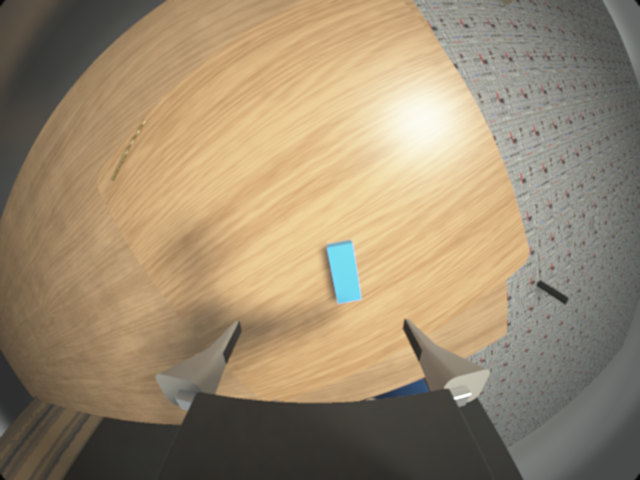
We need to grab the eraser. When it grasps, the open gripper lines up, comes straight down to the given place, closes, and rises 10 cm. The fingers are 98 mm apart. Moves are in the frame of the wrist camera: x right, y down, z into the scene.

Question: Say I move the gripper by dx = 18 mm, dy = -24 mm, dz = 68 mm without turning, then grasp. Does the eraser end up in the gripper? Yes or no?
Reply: Yes

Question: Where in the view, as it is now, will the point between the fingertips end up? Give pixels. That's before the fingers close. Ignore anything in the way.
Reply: [342, 272]

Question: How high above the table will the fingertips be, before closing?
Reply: 8 mm
